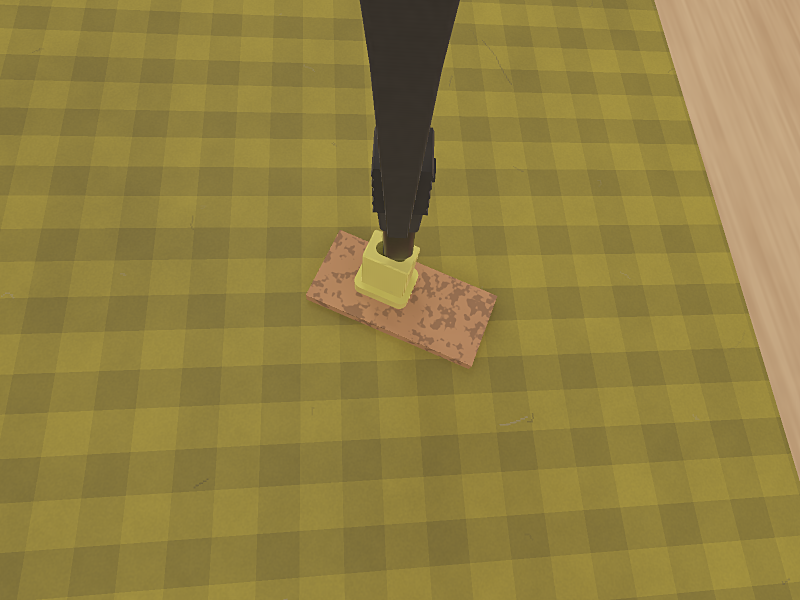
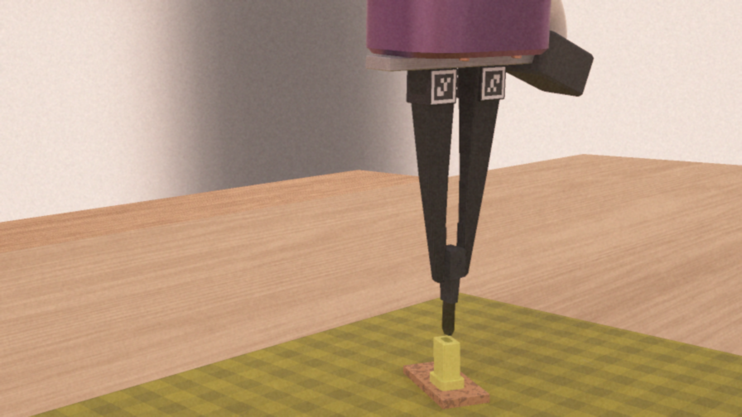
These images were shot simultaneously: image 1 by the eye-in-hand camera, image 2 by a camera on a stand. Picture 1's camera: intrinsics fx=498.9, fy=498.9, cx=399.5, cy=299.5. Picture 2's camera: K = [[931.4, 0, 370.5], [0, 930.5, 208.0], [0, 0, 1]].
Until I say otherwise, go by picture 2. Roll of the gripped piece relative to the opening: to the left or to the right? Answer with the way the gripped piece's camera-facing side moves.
right
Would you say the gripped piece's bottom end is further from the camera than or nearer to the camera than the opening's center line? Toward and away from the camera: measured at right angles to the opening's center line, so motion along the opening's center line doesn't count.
further
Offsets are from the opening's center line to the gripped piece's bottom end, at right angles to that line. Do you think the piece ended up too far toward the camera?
No
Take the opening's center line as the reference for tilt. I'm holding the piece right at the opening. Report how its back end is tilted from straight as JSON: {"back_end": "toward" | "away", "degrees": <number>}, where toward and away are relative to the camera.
{"back_end": "toward", "degrees": 3.7}
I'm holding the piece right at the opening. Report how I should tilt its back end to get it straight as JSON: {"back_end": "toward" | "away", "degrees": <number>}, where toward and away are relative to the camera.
{"back_end": "away", "degrees": 3.7}
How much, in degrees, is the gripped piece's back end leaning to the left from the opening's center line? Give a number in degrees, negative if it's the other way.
-2.0
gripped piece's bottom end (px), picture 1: (397, 256)
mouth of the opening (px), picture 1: (391, 251)
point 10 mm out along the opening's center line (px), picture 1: (395, 235)
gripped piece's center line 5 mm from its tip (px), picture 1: (398, 248)
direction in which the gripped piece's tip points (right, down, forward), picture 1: [-0.03, 0.35, 0.94]
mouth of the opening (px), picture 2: (446, 339)
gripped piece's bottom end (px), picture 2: (447, 334)
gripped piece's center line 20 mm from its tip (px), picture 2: (449, 297)
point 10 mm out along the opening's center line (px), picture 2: (446, 320)
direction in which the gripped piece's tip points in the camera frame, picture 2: [-0.01, 0.97, 0.23]
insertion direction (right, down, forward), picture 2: [0.02, 0.99, 0.17]
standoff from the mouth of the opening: 0.2 cm
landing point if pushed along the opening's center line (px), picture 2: (447, 338)
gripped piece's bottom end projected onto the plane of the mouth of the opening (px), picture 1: (397, 259)
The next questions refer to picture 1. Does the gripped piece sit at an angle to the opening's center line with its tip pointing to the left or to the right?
right
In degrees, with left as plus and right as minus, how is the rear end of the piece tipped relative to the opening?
+4.2°
